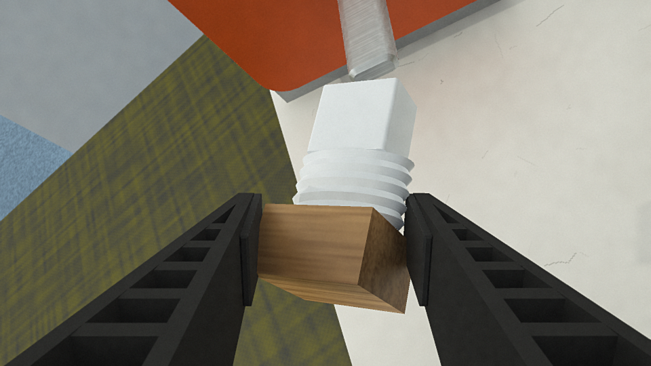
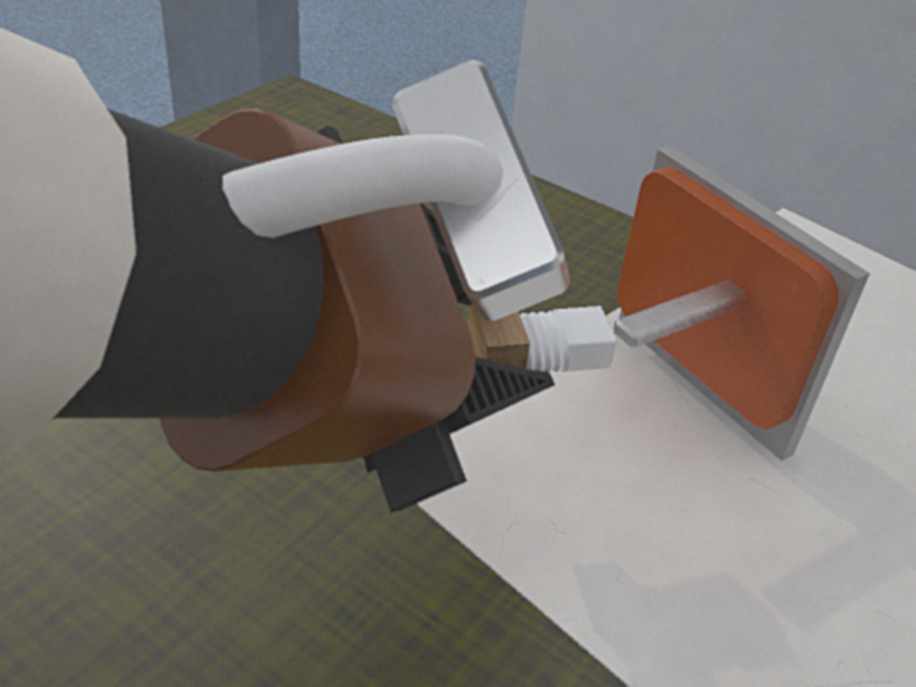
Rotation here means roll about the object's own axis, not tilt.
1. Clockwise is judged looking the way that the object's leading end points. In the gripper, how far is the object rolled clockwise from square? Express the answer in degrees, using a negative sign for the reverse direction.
-29

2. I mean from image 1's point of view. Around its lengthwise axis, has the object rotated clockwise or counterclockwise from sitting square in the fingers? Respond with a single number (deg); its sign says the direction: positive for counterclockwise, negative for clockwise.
+29
